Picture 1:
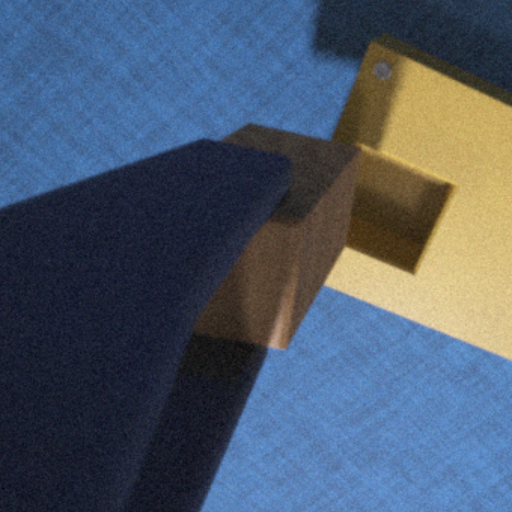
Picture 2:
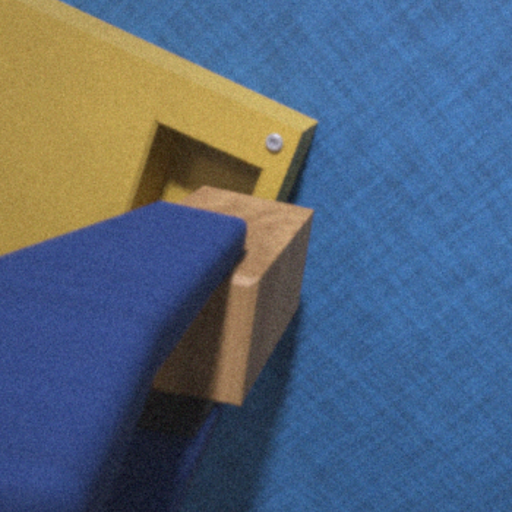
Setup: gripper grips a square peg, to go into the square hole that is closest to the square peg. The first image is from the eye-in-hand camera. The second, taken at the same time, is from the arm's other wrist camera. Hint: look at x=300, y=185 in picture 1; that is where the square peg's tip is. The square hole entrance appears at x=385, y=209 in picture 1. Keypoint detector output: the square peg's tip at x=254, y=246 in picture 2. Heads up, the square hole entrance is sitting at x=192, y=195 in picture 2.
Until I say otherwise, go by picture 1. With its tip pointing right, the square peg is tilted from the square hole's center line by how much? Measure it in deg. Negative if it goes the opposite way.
0.0
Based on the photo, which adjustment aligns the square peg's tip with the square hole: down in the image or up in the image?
down
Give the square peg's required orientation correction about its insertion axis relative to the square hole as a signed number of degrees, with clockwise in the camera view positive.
12.4°
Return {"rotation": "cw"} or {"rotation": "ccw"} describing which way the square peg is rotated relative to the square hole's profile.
{"rotation": "ccw"}
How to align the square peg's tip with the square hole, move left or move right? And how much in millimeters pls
right, 18.7 mm
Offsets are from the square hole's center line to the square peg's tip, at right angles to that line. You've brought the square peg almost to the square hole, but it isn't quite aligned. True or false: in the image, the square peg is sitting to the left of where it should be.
True
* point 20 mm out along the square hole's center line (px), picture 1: x=370, y=239
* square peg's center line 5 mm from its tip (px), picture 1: x=293, y=192
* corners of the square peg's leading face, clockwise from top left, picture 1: x=255, y=127, x=357, y=149, x=342, y=239, x=244, y=219
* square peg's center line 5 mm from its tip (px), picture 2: x=248, y=253
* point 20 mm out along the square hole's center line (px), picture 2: x=158, y=216
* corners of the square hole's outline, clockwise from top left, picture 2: x=156, y=124, x=260, y=171, x=225, y=261, x=125, y=219
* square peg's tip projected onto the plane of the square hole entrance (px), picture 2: x=266, y=233
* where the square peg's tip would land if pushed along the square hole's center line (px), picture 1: x=312, y=171
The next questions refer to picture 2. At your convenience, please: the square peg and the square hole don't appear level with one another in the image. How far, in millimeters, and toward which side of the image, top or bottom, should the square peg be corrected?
Toward the top, 11.0 mm
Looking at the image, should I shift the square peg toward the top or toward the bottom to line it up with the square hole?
Shift it toward the top of the image.
